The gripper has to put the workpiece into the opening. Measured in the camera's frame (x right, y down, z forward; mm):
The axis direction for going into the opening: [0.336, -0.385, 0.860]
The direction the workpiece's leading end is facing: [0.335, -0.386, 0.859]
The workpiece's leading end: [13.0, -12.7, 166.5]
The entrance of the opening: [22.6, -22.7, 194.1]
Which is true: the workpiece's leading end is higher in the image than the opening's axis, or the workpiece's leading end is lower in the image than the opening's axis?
Higher
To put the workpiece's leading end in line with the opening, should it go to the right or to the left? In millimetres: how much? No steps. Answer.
0.8 mm left
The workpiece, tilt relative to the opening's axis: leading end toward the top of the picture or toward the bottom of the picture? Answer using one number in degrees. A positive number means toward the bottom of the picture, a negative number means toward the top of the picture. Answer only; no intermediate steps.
0
